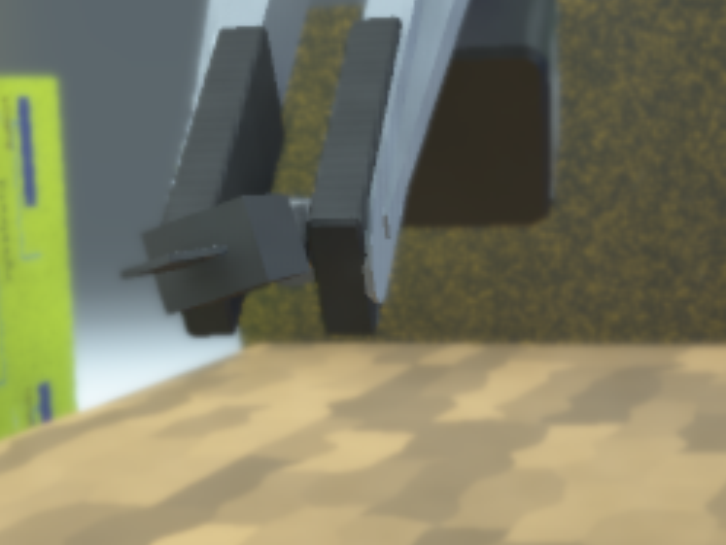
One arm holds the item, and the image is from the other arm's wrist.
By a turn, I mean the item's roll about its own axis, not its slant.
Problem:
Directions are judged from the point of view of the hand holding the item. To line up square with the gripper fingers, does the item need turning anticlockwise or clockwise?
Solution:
anticlockwise
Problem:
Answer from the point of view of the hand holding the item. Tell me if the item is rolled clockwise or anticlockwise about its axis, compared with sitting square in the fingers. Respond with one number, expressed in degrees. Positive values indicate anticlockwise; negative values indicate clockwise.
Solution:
-17
